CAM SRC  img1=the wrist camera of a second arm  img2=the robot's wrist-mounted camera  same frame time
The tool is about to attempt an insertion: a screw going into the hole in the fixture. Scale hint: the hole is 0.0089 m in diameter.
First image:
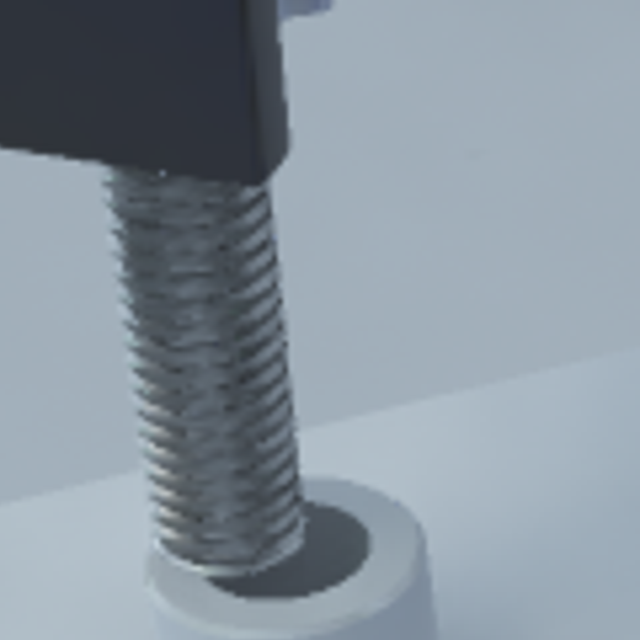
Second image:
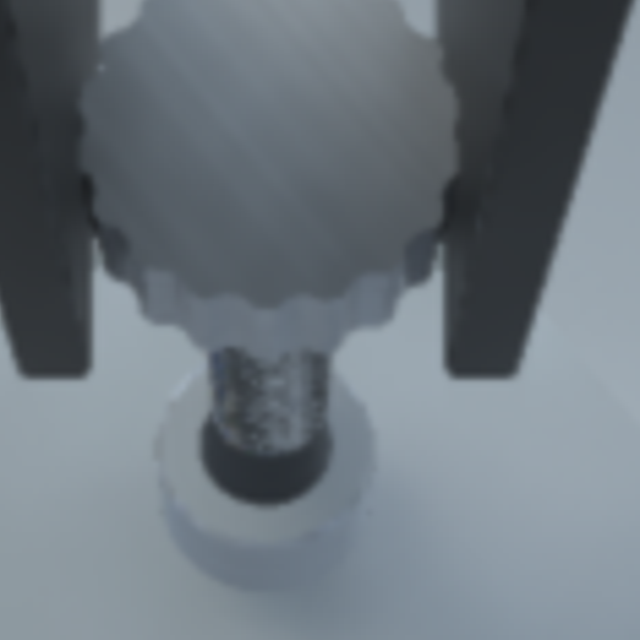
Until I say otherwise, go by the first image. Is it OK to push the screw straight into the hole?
Not yet. Tilt the screw's back end 3.3° left, pivoting on its lower end. Move the screw 2.6 mm right and 1.5 mm to the near side. Then push it straight in.
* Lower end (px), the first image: (230,536)
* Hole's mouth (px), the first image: (284,550)
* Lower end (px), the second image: (269,401)
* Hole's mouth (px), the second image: (265,444)
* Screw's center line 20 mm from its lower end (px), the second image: (269,285)
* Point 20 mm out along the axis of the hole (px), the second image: (266,313)
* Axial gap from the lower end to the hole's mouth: 0.4 mm
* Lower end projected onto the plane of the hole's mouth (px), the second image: (269,403)
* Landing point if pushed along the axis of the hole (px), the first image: (231,542)
